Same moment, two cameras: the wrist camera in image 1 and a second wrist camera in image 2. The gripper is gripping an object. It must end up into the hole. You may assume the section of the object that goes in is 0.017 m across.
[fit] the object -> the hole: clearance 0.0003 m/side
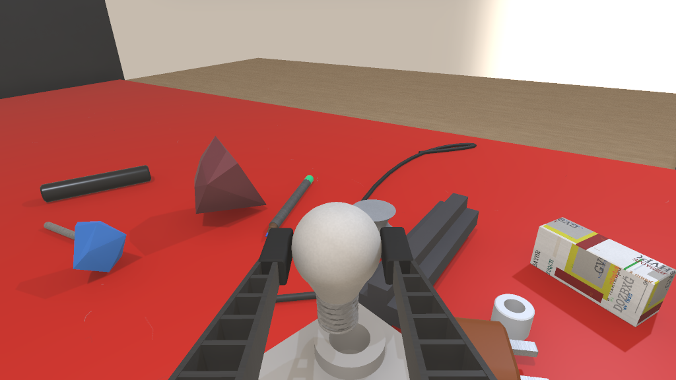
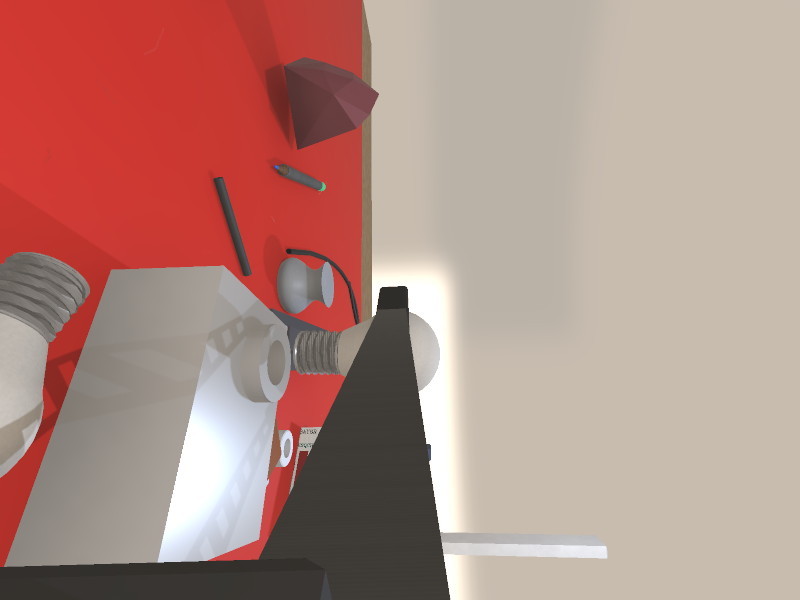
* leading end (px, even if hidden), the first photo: (337, 319)
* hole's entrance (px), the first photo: (349, 337)
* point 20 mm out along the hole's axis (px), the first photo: (349, 300)
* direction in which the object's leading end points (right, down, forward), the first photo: [0.01, 0.87, 0.49]
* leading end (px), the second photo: (301, 352)
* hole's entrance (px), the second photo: (276, 362)
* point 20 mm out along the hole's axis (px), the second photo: (326, 361)
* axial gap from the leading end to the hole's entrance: 10.7 mm
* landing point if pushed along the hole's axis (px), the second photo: (274, 352)
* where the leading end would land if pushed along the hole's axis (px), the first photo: (338, 338)

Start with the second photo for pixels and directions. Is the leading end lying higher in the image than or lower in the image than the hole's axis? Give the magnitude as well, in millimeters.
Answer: 3.8 mm higher

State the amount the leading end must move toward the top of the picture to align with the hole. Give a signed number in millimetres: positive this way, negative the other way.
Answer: -3.8

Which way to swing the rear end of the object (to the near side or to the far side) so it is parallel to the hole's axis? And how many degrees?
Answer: 3 degrees to the far side

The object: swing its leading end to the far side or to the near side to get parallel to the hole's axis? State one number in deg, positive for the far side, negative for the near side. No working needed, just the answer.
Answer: -3

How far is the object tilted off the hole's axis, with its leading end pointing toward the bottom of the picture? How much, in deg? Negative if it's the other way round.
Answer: -2

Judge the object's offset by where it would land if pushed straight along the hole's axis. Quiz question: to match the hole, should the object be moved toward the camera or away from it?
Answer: Away from it

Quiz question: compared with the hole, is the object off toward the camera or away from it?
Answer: Toward it

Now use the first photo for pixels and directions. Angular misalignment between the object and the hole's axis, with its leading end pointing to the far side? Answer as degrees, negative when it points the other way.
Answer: 3

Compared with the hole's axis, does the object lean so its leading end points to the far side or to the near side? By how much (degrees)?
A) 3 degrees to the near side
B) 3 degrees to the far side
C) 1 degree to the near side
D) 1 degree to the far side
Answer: B
